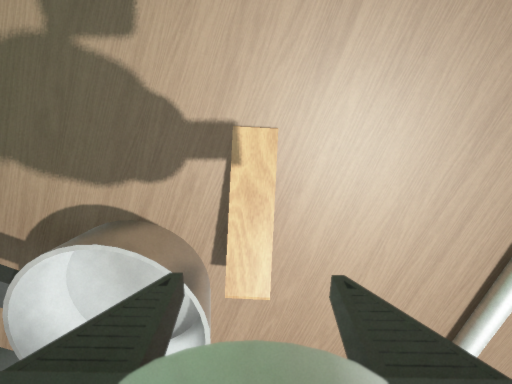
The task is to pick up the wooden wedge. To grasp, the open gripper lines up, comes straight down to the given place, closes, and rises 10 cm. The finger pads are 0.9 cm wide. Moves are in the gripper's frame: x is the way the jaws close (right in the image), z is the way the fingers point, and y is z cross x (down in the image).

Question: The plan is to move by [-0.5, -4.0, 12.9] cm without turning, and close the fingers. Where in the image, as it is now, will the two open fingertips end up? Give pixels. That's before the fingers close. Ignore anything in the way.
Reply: [216, 119] and [286, 120]

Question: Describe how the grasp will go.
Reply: The fingers miss it, and close on air.

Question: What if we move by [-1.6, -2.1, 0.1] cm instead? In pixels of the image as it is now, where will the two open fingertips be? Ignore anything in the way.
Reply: [128, 222] and [283, 224]

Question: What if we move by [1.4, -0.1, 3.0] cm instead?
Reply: [233, 239] and [347, 240]

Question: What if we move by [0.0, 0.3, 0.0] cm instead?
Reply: [185, 291] and [330, 293]

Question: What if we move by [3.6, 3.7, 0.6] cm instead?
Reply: [287, 356] and [412, 359]

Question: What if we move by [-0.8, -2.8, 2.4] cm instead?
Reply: [172, 180] and [301, 182]

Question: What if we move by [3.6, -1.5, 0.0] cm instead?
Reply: [297, 245] and [451, 247]

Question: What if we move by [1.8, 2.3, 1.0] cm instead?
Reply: [239, 320] and [365, 322]
